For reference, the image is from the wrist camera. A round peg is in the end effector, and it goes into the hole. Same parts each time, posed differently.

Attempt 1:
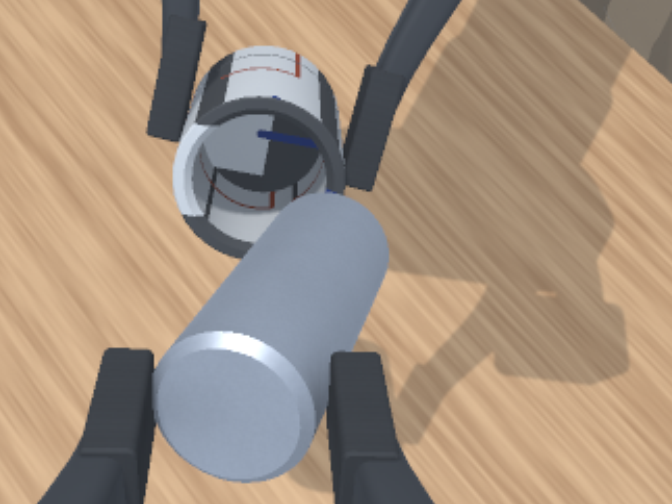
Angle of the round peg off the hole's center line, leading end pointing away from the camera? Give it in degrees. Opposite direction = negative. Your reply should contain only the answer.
+5

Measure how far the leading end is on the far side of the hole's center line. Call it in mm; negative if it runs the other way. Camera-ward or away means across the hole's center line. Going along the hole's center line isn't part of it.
+11.6

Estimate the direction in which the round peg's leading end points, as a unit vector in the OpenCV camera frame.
[0.28, -0.48, 0.83]

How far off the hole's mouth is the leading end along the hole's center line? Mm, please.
10.7 mm

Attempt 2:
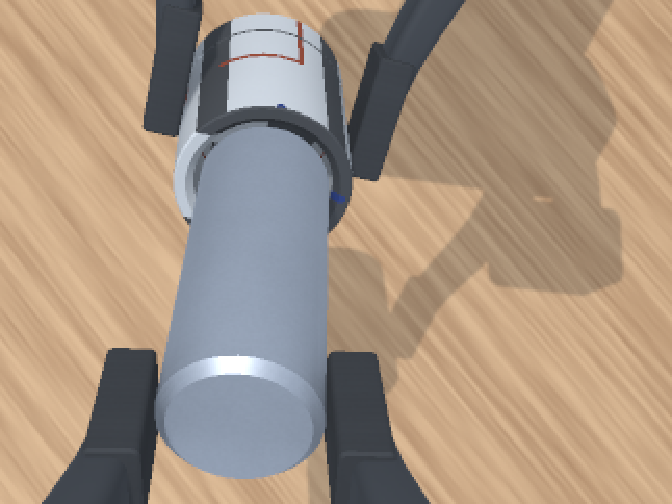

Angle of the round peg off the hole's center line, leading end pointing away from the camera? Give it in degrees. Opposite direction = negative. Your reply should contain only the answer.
+3

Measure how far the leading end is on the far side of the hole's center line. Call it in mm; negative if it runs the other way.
-2.9

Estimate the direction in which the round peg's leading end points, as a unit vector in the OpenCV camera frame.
[0.06, -0.69, 0.72]

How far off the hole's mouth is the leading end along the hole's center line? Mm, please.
1.6 mm
